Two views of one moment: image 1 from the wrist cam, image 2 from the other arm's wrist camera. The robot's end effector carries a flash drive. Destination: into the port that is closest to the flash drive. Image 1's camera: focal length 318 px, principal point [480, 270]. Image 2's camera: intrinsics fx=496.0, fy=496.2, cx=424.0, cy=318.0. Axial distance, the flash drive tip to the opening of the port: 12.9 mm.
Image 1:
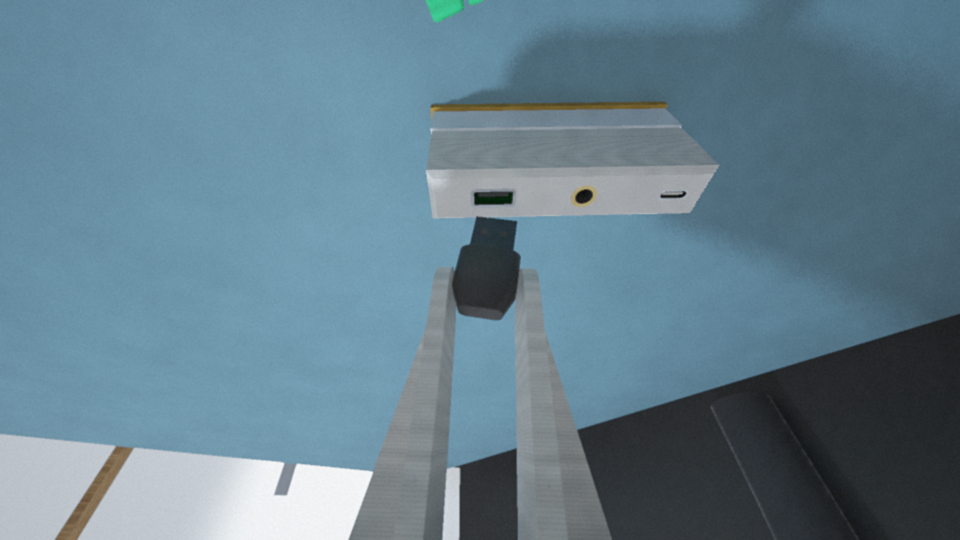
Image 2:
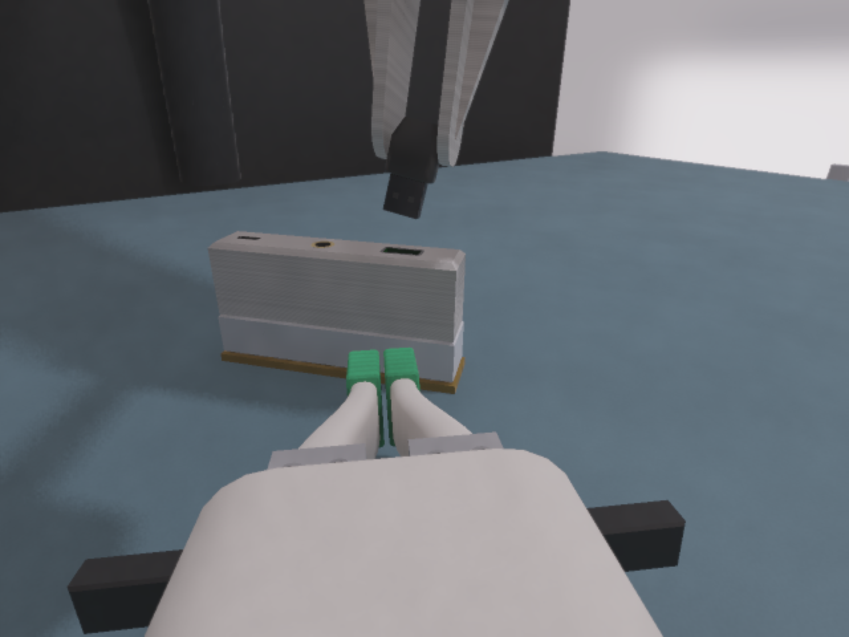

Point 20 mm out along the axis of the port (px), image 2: [401, 192]
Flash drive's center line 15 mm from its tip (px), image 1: [488, 264]
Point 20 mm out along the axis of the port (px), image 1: [497, 240]
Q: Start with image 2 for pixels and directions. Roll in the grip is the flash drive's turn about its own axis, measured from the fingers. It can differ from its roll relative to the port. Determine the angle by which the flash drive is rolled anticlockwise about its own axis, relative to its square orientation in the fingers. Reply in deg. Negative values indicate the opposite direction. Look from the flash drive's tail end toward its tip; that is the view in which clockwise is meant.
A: 0
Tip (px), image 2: [401, 214]
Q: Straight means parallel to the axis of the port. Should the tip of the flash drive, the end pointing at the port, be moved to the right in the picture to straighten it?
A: Yes
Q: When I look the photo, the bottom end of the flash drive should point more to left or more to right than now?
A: right
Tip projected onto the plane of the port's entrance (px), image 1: [493, 197]
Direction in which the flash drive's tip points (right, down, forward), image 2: [-0.24, 0.91, 0.33]
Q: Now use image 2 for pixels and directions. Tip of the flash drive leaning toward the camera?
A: Yes
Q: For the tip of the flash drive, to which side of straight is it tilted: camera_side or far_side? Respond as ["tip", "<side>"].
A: ["tip", "camera_side"]
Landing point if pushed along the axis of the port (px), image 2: [401, 251]
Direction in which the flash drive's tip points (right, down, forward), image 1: [0.17, -0.82, 0.55]
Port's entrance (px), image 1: [493, 198]
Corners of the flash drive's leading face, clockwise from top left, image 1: [476, 215], [517, 220], [516, 230], [476, 225]
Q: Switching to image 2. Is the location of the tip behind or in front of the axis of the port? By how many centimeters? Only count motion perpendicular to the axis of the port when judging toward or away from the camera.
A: 0.05 cm in front
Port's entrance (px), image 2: [402, 251]
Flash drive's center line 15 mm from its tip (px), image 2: [411, 168]
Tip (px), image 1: [496, 223]
